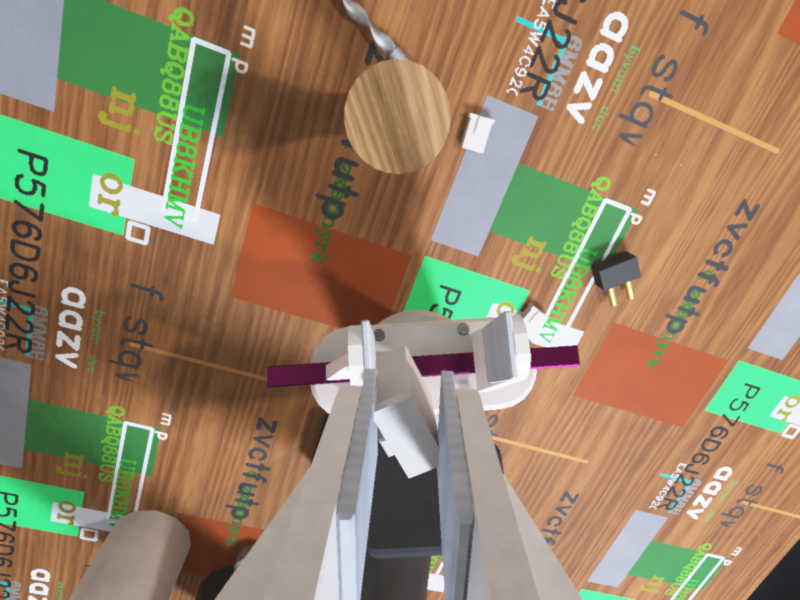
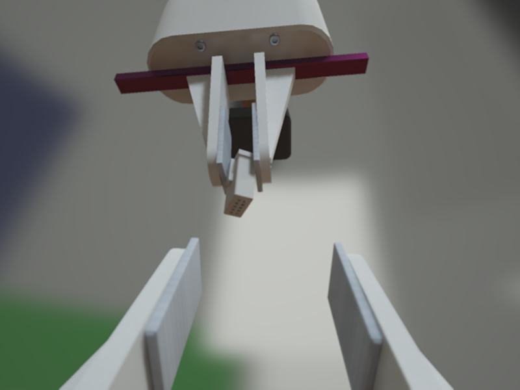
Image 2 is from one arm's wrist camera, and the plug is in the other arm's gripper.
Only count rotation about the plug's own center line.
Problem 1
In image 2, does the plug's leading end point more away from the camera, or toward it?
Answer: toward
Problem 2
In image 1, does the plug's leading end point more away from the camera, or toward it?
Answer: away
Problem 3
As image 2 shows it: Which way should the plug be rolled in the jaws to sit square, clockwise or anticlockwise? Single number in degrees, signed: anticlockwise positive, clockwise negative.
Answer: 26
